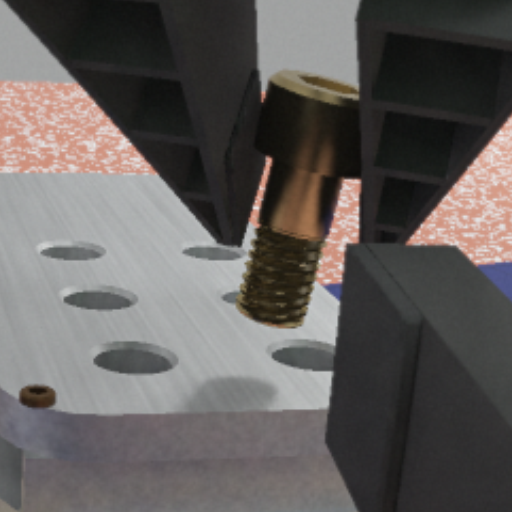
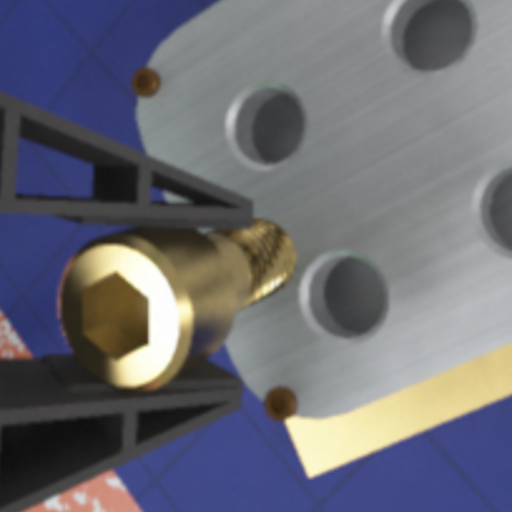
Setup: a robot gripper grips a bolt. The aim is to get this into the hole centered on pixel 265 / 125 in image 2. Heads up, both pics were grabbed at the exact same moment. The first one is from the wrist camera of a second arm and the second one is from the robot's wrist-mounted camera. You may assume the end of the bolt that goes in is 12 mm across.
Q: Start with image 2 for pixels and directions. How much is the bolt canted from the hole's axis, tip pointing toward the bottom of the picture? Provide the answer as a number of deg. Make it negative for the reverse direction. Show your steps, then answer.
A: Tip at [262, 255]
30 mm back along its center line: [155, 299]
If it were straight, that would be at [155, 261]
The difference has a component of 38.0 px toward the bottom of the picture
At about 8.21 px/mm, that's 38.0 / 8.21 = 4.6 mm
Its rear end leans asin(4.6 / 30) = 9° that way, so its tip points toward the top of the picture
So: -9

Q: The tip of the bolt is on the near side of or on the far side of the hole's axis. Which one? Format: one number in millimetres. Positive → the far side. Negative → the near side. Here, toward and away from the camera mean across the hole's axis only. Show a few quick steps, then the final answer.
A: Image 2: tip at [262, 255], hole at [265, 125]
Image 1: tip at [269, 314], hole at [132, 357]
Let g be the gap along the axis, d the offset away from image 2's camera, and s the offset downward in image 2
s ≈ 20.5 mm
In image 2 it looks -4.2 mm out along the axis: 0.45 g + 0.88 d - 0.14 s = -4.2
In image 1 it looks 8.4 mm out along the axis: 0.93 g - 0.34 d - 0.11 s = 8.4
Solving: g = 9.2 mm, d = -6.2 mm
So: -6.2
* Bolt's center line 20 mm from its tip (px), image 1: [300, 197]
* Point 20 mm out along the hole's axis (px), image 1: [141, 239]
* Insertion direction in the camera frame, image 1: [-0.04, 0.93, 0.36]
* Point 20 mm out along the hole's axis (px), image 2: [206, 111]
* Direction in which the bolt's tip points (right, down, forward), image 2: [0.44, -0.08, 0.90]
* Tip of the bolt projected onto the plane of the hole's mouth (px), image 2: [287, 253]
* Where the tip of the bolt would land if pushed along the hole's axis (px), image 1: [263, 368]
